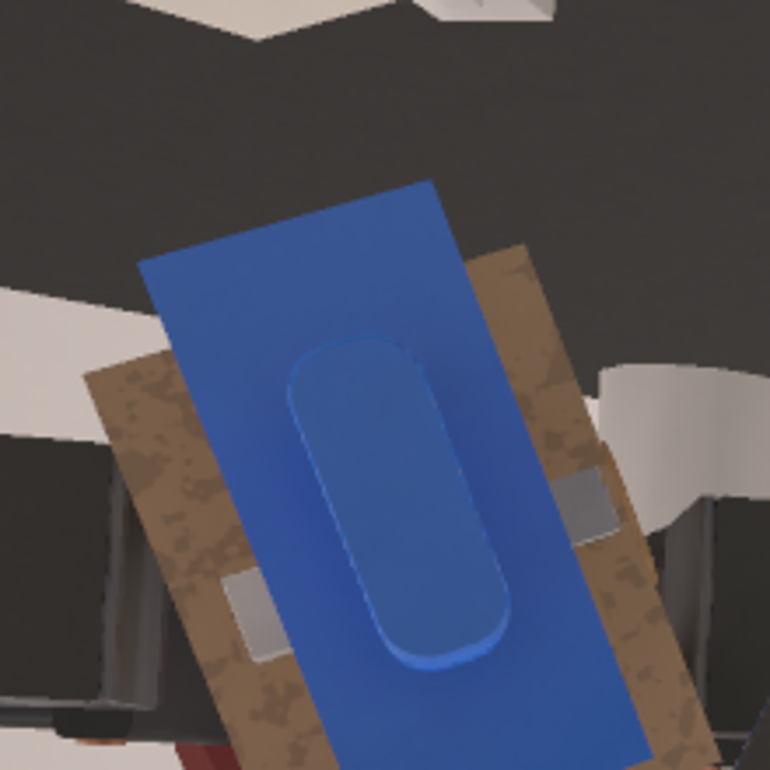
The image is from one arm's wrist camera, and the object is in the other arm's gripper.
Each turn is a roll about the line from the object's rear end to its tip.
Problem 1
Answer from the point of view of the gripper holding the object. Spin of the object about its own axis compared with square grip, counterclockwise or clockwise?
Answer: clockwise
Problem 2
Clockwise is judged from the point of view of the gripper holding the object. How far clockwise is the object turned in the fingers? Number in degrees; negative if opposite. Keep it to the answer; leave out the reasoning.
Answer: 23.6
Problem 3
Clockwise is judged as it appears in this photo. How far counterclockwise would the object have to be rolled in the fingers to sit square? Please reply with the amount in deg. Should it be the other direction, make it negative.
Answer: -23.6
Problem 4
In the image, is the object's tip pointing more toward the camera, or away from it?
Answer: toward
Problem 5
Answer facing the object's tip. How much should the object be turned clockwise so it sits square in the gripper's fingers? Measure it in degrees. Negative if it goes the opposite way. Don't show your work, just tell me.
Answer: 23.6
